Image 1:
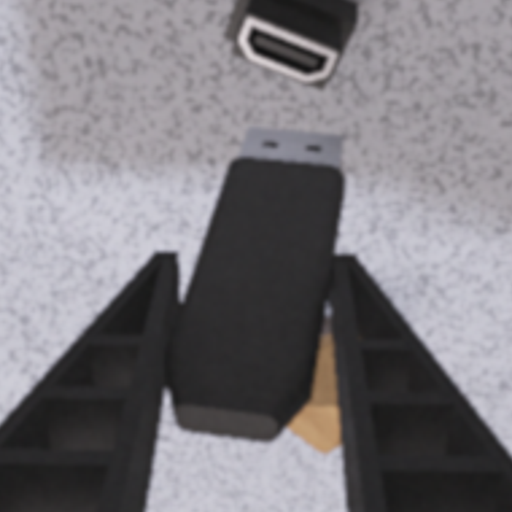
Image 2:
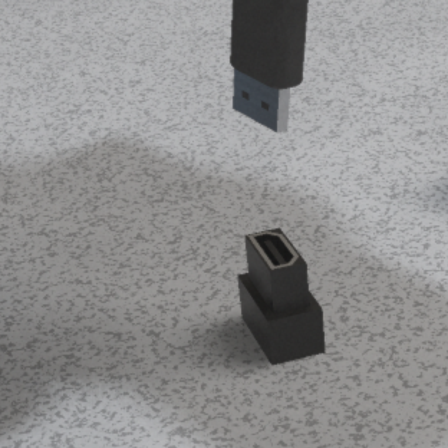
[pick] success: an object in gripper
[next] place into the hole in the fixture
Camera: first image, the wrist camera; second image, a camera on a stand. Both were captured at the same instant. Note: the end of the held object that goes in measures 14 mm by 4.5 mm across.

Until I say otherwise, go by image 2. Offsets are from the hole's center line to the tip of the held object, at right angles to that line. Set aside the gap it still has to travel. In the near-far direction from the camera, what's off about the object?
It's too far from the camera.
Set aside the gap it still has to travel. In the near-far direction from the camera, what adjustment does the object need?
Move it nearer the camera.
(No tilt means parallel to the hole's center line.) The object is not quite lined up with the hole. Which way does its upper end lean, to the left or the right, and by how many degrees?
To the right, 8°
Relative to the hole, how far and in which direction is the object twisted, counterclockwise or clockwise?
It's twisted 21° counterclockwise.
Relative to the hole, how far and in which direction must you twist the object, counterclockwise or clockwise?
Twist it 21° clockwise.
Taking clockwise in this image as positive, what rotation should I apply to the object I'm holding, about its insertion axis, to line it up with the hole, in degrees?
+21°
